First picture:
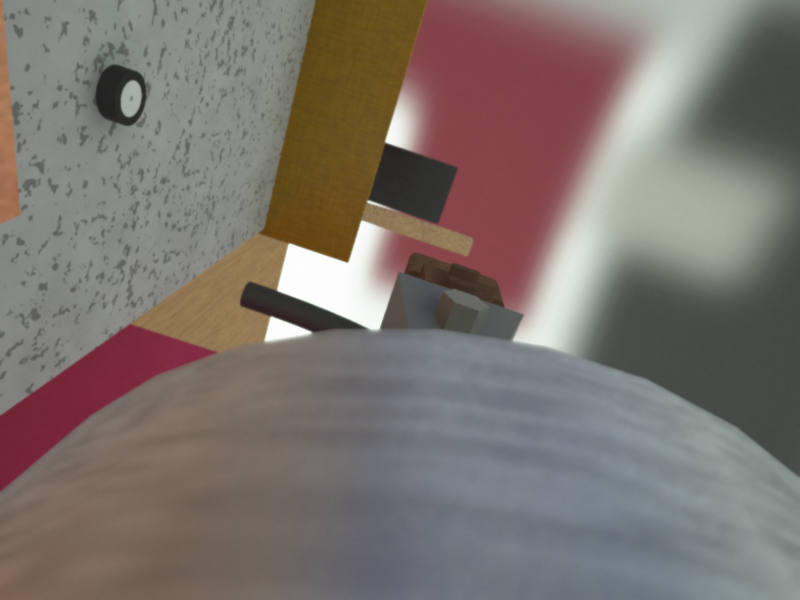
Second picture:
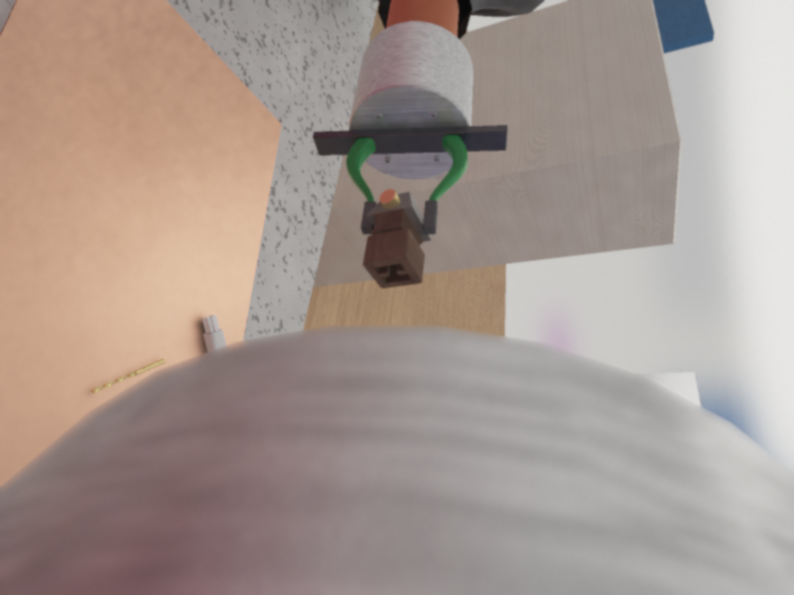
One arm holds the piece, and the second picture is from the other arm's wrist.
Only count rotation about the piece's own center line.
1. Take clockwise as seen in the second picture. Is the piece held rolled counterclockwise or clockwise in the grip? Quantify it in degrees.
counterclockwise, 16 deg
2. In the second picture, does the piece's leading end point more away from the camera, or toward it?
toward
